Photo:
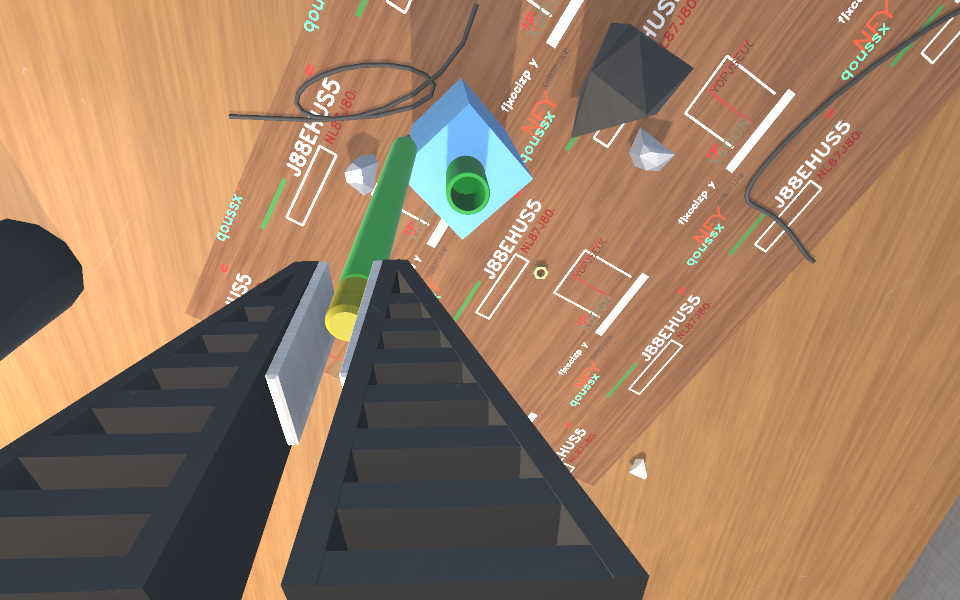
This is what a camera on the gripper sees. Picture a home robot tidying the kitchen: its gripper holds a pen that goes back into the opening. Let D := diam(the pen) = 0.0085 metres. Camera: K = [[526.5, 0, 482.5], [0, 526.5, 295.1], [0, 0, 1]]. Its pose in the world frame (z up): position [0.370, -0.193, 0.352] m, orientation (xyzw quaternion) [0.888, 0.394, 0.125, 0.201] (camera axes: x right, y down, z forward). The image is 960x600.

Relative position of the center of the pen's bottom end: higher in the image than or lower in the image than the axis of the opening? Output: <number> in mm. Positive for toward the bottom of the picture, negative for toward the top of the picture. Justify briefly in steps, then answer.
Leading end at (408,135), opening at (468,194)
Gap along the axis ≈ 7.4 mm
Pushed straight in, it lands at (409,131)
Its miss has a component of 63.1 px toward the top of the picture
Scale that way ≈ 2.65 px/mm
Offset = 63.1 / 2.65 = 23.8 mm
=> -23.8
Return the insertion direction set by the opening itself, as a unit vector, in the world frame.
[0.00, 0.00, -1.00]
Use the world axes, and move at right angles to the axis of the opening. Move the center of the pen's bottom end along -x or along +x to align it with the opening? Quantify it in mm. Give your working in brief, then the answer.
Move right ≈ 21.1 mm, along [0.66, 0.75, 0.00]
Move toward the bottom of the picture ≈ 23.8 mm, along [0.75, -0.66, 0.00]
x: 21.1 × 0.66 + 23.8 × 0.75 = 31.8 mm
=> +x, 31.8 mm
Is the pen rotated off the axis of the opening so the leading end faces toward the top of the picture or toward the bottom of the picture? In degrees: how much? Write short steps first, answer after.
Leading end at (408,135)
50 mm back along its center line: (390,190)
If it were straight, that would be at (397,169)
The difference has a component of 21.5 px toward the bottom of the picture
At about 3.62 px/mm, that's 21.5 / 3.62 = 5.9 mm
Its tail end leans asin(5.9 / 50) = 7° that way, so its leading end points toward the top of the picture
=> up, 7°
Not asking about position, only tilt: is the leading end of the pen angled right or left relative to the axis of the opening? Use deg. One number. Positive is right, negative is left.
3
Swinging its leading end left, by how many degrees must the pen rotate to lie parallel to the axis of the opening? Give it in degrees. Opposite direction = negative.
3
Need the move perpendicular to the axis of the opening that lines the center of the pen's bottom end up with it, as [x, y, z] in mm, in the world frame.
[31.8, 0.1, 0.0]
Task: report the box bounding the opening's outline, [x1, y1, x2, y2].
[450, 176, 485, 210]
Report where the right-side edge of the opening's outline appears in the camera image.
(485,193)
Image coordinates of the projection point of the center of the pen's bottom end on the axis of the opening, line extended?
(468,199)
